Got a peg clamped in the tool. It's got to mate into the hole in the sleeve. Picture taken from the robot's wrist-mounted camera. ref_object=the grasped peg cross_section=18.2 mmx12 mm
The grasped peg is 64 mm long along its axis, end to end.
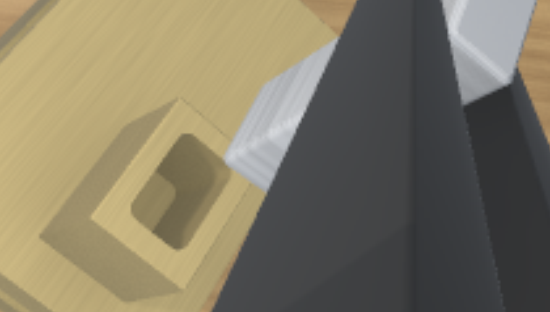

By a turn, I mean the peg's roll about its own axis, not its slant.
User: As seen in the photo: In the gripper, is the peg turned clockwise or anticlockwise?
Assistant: anticlockwise
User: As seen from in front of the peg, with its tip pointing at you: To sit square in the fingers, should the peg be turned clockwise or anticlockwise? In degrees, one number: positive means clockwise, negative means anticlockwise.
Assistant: -3
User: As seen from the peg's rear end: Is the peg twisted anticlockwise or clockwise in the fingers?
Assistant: anticlockwise
